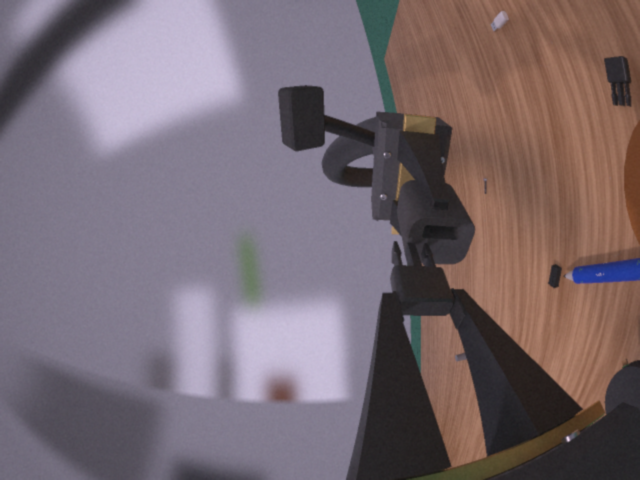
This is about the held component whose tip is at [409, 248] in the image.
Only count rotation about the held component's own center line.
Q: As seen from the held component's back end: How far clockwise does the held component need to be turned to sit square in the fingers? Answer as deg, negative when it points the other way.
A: 0.0
